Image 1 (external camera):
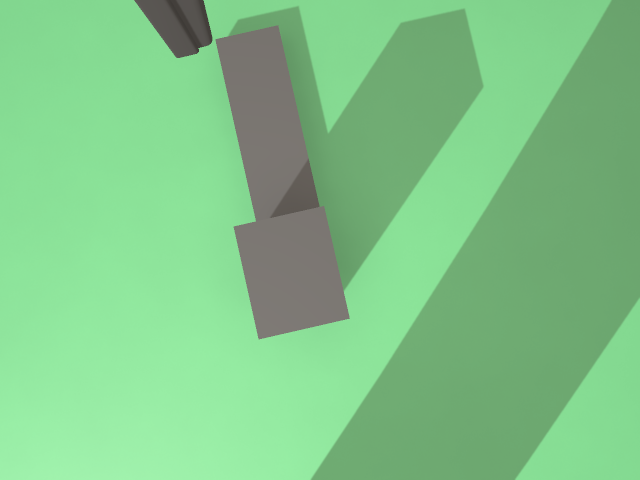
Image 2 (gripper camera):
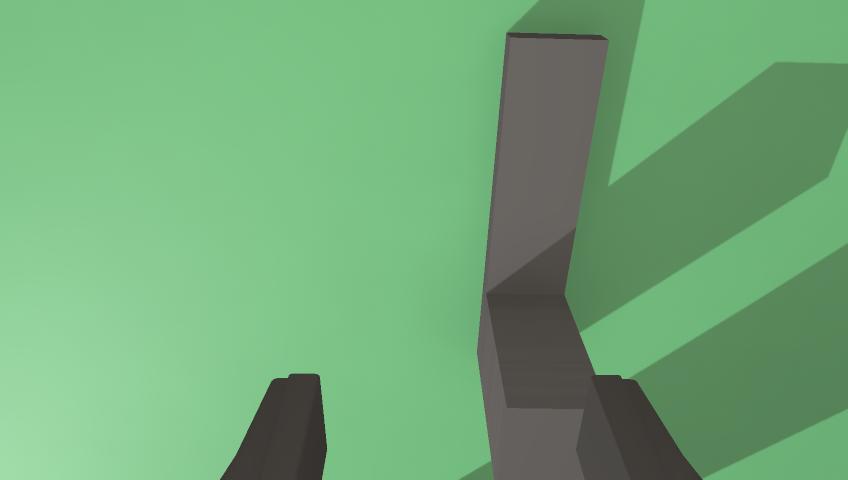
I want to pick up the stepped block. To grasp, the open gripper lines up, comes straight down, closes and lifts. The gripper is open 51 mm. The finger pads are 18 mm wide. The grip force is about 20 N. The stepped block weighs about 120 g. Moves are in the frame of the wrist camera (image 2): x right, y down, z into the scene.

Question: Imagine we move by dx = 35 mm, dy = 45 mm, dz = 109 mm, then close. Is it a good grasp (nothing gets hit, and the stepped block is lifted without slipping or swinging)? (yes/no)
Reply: yes

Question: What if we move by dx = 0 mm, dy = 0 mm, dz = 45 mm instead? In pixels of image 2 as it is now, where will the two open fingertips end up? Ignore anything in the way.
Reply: (352, 364) and (536, 365)

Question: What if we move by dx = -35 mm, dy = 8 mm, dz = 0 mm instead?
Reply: (144, 452) and (403, 453)

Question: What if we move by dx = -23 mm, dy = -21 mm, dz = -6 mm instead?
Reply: (195, 308) and (469, 309)
